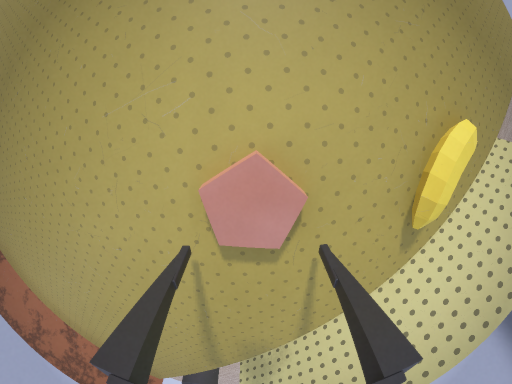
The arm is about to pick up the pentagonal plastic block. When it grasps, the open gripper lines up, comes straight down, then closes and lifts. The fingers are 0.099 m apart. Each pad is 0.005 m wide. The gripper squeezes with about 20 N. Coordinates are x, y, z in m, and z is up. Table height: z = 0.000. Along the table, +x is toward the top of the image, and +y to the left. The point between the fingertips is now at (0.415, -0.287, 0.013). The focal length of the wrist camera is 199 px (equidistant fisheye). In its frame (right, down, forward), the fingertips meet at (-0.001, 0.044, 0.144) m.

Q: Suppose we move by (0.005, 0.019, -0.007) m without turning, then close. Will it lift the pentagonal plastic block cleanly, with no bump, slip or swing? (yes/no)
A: no
